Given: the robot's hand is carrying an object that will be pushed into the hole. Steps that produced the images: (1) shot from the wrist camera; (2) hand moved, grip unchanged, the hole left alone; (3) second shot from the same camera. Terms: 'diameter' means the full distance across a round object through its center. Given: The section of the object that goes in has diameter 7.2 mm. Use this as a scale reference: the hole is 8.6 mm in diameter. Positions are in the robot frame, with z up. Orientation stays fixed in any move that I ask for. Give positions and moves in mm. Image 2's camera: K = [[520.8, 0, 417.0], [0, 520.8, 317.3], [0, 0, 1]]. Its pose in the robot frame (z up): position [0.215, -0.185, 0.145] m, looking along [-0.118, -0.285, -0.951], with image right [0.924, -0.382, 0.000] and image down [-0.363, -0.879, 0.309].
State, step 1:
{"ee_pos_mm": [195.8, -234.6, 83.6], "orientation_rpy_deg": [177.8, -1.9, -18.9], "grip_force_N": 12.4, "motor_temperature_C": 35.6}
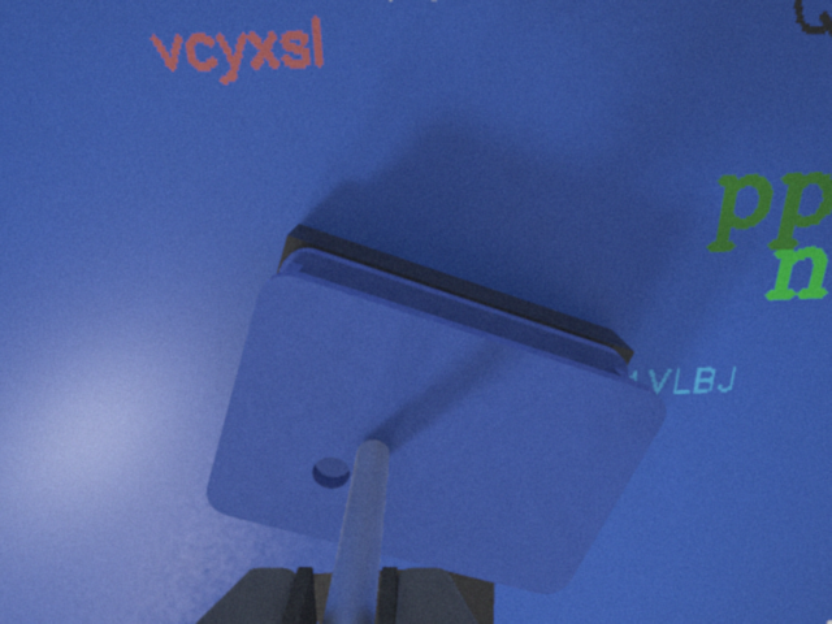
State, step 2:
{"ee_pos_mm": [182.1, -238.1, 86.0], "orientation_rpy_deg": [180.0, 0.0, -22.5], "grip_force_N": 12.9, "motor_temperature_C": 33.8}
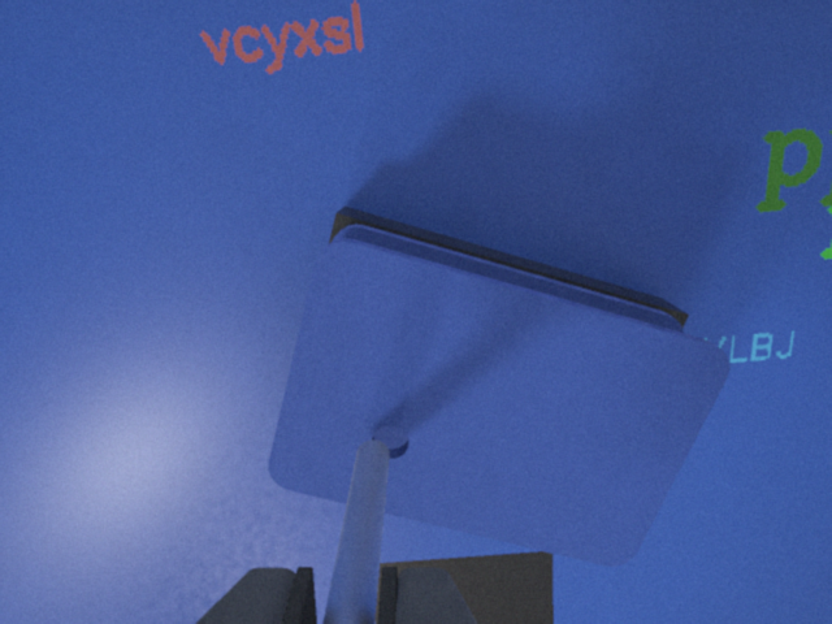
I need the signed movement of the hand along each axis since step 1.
[-13.7, -3.5, 2.4]

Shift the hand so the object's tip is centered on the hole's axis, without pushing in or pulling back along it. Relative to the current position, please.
[3.4, -1.0, 0.0]
